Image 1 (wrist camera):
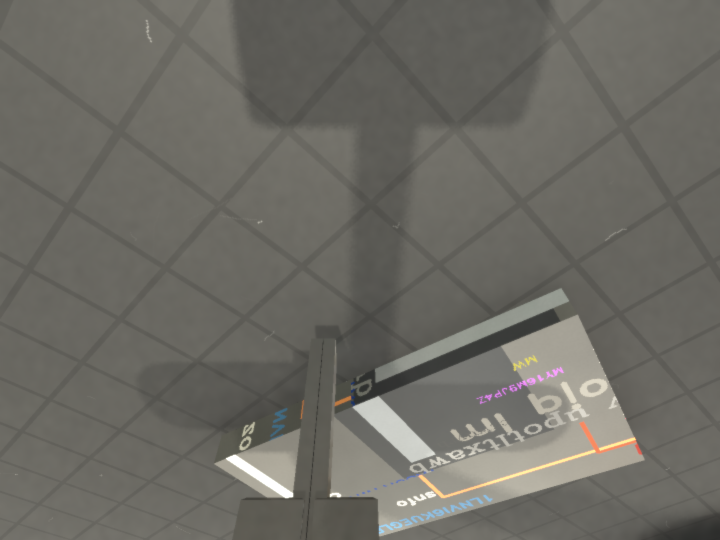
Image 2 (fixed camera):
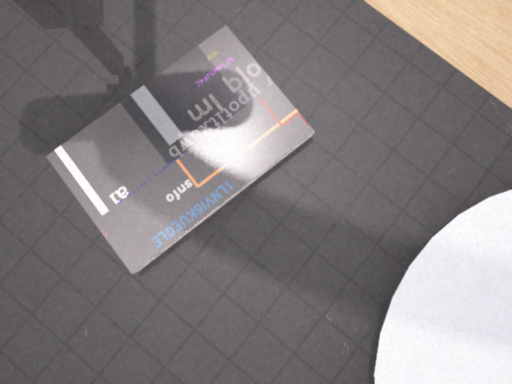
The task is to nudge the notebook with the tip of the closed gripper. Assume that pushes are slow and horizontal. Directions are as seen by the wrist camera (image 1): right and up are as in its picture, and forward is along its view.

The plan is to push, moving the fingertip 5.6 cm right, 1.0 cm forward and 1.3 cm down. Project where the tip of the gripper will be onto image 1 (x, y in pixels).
(490, 381)

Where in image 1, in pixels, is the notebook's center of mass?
(427, 447)

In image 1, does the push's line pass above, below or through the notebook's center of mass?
Above it

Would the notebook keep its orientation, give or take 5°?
No
